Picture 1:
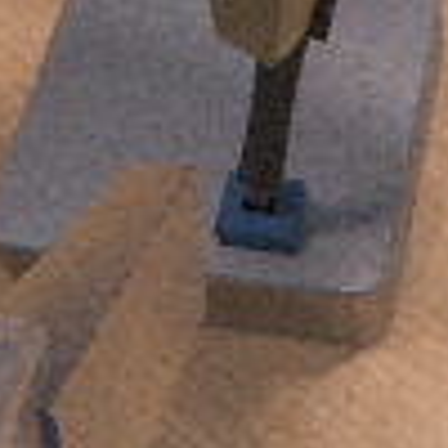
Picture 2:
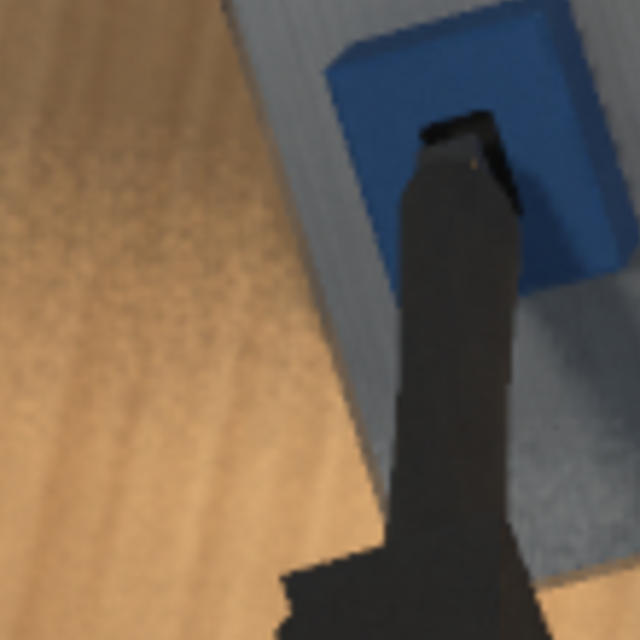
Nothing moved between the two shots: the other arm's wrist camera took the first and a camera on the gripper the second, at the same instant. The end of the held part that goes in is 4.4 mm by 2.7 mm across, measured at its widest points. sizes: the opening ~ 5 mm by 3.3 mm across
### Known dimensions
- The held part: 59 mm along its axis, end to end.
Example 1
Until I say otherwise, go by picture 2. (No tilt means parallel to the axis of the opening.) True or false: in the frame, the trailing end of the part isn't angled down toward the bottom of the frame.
False
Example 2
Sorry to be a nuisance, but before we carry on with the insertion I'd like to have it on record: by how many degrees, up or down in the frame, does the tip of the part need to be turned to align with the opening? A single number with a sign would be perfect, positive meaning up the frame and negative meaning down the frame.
-10°
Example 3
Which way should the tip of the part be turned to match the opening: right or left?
Right
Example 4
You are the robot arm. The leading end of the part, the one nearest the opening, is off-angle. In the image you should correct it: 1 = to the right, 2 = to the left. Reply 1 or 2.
1
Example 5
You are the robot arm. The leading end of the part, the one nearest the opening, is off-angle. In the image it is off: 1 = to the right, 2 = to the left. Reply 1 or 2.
2
